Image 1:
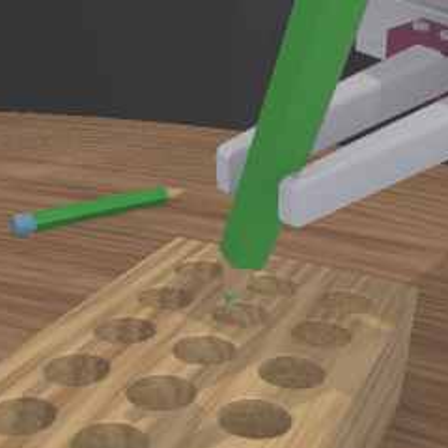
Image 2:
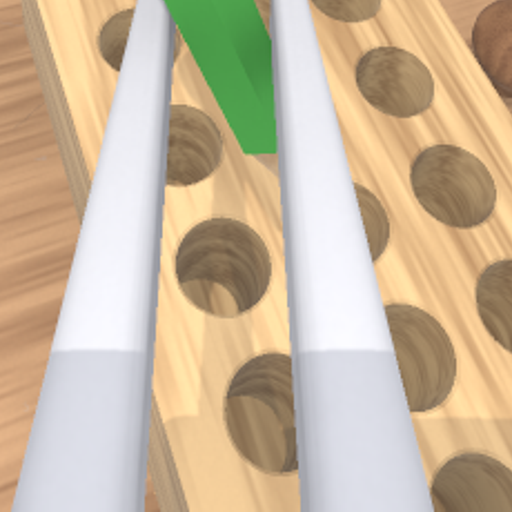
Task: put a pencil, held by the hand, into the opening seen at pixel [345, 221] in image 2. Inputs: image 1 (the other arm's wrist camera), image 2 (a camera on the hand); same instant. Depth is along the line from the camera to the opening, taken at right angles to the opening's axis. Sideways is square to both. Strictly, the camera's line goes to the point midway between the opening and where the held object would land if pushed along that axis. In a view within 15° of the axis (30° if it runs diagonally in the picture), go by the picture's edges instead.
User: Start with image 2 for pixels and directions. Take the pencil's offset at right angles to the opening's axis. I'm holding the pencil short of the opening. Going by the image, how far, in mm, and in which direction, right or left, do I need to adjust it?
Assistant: 9 mm, right
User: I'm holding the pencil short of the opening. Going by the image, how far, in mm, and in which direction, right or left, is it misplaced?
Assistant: 9 mm, left
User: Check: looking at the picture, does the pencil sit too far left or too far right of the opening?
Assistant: Too far left
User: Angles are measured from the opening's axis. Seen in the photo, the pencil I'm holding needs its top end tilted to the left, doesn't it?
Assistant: No
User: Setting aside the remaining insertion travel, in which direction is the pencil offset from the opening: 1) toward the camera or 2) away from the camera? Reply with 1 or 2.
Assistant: 1
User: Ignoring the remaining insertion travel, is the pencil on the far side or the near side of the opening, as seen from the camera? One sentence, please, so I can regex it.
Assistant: It is on the near side.
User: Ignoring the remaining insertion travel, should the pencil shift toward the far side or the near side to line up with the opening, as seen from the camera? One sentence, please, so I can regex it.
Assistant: It should shift toward the far side.
